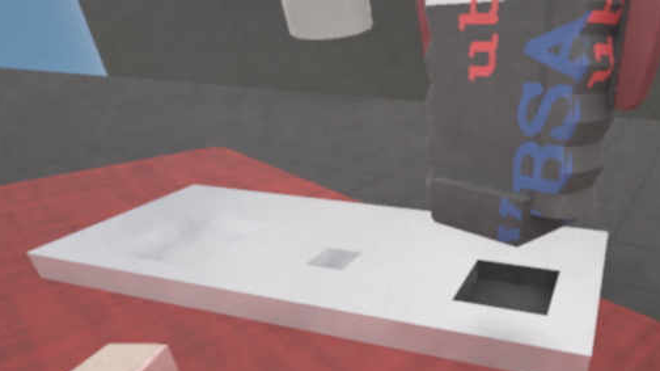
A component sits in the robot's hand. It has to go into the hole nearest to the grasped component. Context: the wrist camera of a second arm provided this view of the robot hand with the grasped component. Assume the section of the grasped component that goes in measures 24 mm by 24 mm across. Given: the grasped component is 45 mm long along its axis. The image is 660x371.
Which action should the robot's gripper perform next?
Swing the component's tail end 5° toward the viewer, pivoting on its tip. Twist it 23° anticlockwise, as seen from its tail end. Move the component 2.0 mm to the right and 6.6 mm away from the viewer. Then slide it straight in.
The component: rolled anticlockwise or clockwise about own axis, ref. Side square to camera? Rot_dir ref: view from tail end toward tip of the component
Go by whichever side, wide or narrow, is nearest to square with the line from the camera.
clockwise
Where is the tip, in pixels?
[504, 222]
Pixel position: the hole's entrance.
[508, 284]
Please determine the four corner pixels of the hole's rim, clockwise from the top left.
[477, 258], [560, 270], [547, 316], [451, 300]
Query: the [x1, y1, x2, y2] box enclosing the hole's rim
[451, 258, 560, 316]
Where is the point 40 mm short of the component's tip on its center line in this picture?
[521, 13]
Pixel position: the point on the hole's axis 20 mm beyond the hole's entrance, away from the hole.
[513, 212]
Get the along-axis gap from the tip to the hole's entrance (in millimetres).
20.0 mm
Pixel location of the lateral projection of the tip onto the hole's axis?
[513, 212]
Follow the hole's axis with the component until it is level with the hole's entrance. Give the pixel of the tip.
[500, 297]
